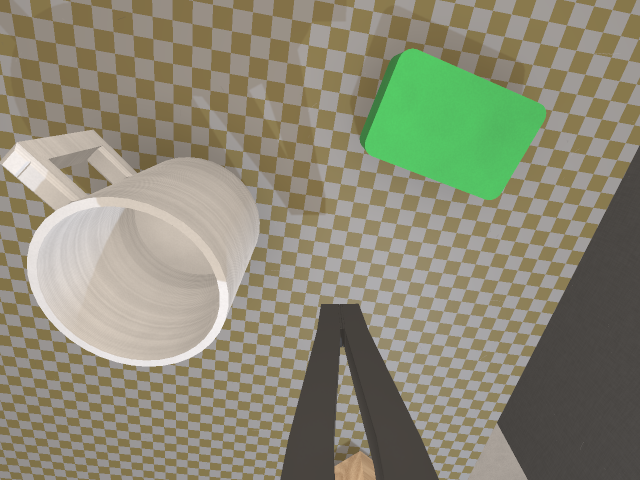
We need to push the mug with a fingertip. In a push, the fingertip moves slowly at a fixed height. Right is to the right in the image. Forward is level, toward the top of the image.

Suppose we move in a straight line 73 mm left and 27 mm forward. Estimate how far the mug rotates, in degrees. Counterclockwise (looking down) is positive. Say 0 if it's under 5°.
0
